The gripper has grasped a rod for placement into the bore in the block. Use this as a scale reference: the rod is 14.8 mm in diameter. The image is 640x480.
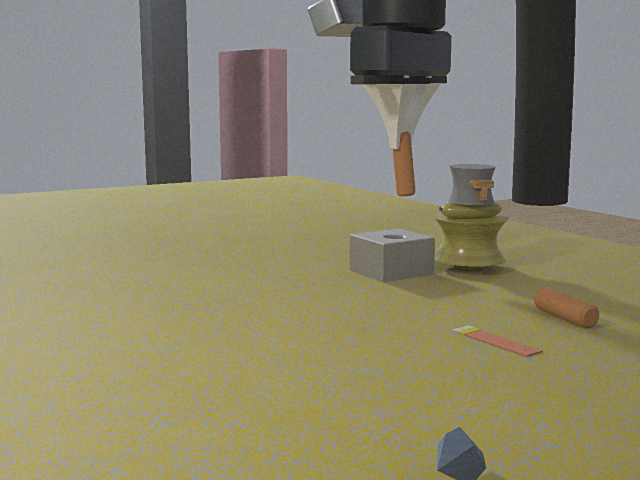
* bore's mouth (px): [394, 236]
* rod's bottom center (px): [406, 195]
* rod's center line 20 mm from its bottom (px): [403, 169]
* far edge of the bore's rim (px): [394, 234]
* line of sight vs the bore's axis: 79 degrees
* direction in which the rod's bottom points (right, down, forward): [0.11, 0.98, 0.15]
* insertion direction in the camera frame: [0.00, 0.98, 0.20]
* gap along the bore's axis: 30 mm
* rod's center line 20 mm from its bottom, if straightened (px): [406, 169]
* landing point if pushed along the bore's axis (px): [405, 233]
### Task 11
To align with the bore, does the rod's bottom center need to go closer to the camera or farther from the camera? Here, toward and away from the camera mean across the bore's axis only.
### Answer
closer
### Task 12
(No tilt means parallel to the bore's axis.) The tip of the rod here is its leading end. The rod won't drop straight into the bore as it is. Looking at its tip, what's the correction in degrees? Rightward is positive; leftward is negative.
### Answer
-6°
